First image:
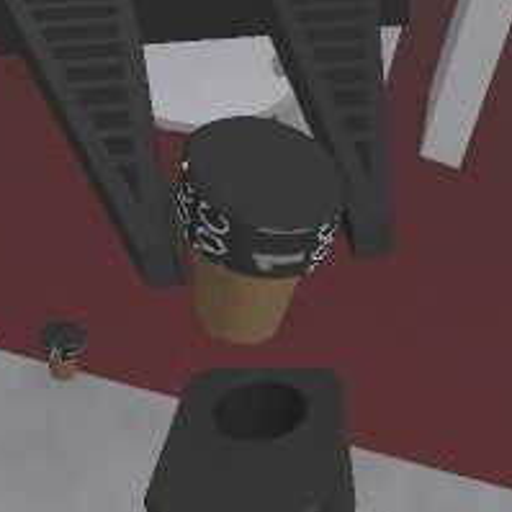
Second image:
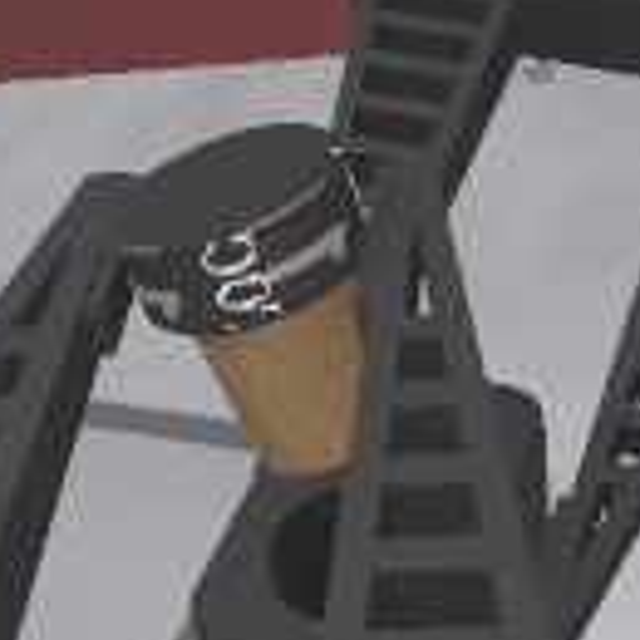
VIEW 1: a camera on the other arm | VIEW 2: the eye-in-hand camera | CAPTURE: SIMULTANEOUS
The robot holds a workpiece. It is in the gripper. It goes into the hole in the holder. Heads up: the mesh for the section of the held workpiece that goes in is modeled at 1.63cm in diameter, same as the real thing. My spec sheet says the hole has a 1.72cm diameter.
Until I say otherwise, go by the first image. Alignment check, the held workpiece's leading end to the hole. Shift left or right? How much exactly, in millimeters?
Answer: Right, 0.3 mm

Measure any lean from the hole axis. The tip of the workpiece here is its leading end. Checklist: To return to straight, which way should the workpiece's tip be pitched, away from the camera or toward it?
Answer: The tip should be pitched 18° toward the camera.

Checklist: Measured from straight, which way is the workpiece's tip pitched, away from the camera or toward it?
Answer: The tip is pitched 18° away from the camera.

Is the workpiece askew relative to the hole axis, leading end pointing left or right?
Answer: Left

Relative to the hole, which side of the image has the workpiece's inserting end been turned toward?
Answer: Left

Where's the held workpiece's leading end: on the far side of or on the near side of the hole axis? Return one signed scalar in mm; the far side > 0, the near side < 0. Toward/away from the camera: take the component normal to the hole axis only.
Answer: 0.0
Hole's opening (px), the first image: (260, 410)
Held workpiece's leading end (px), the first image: (238, 311)
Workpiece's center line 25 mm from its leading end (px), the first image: (262, 193)
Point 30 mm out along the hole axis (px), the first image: (231, 262)
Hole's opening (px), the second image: (346, 551)
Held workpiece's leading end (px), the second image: (326, 431)
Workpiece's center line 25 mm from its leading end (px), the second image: (241, 219)
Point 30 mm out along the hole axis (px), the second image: (313, 373)
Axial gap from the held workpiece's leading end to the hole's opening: 21.0 mm
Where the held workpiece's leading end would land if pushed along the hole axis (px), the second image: (349, 551)
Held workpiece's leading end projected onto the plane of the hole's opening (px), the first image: (258, 410)
